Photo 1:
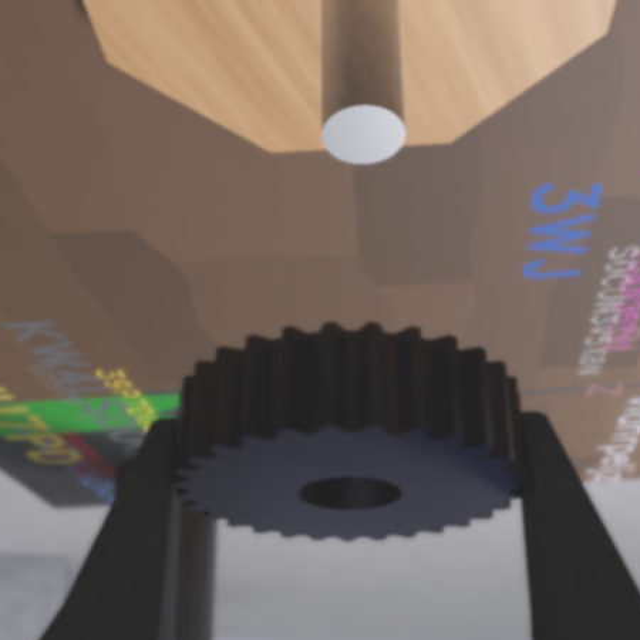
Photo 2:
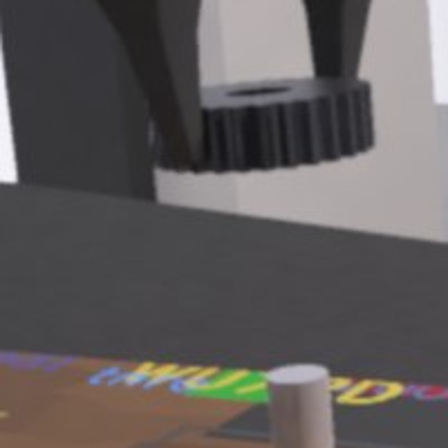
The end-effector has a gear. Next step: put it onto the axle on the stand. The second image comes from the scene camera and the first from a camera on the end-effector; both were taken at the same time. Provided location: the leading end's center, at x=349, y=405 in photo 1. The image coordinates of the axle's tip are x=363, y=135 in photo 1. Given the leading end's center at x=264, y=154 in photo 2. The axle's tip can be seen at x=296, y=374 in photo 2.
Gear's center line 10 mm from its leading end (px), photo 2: x=258, y=99
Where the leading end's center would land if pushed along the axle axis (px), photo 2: x=283, y=377
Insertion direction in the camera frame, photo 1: [-0.01, -0.92, 0.39]

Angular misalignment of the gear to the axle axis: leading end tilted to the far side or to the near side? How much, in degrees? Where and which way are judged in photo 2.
0°

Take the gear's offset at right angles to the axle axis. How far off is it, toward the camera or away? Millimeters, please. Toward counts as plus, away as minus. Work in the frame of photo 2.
+1 mm

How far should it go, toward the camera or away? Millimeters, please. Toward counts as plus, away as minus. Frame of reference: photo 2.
-1 mm

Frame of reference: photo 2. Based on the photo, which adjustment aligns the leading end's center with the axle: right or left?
Right

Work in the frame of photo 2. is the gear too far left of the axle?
yes
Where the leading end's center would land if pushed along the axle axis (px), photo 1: x=344, y=130
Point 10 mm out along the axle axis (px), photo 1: x=365, y=193
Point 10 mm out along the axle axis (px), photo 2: x=292, y=322
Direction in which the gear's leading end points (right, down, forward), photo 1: [0.00, -0.92, 0.39]
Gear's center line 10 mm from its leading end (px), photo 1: x=349, y=483

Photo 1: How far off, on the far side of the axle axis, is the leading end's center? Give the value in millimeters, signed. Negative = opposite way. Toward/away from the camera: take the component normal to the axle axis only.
-1

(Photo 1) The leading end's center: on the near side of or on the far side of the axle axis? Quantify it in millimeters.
1 mm to the near side

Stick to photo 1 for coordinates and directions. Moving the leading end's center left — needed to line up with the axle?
No
